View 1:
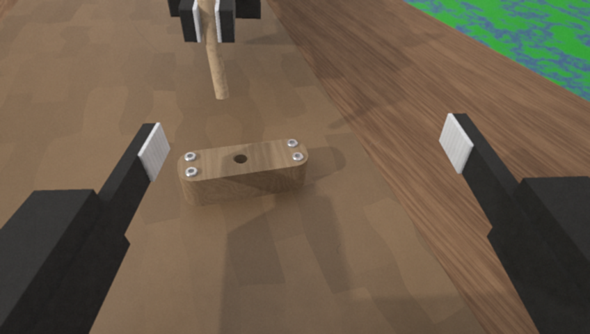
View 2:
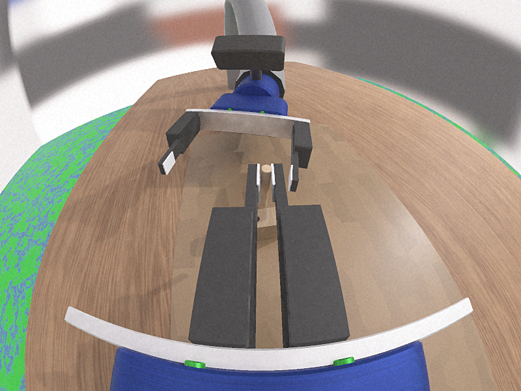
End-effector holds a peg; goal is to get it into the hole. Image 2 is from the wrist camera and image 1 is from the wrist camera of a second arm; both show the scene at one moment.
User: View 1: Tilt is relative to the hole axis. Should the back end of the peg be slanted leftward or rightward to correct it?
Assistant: It should be slanted rightward.

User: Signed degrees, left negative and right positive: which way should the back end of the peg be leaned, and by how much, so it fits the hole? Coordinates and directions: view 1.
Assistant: +4°

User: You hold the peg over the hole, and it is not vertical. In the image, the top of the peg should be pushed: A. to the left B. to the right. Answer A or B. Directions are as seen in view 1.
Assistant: B

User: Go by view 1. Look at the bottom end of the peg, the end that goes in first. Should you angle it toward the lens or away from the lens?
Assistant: away

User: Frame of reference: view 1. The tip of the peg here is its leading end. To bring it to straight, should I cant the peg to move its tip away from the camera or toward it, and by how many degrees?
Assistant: Tip away from the camera, 14°

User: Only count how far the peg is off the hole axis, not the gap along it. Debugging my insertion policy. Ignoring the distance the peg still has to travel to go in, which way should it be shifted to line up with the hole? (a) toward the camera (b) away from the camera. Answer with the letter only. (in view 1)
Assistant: a

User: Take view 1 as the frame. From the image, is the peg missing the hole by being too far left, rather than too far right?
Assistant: Yes

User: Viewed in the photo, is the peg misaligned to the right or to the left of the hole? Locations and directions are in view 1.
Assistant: Left
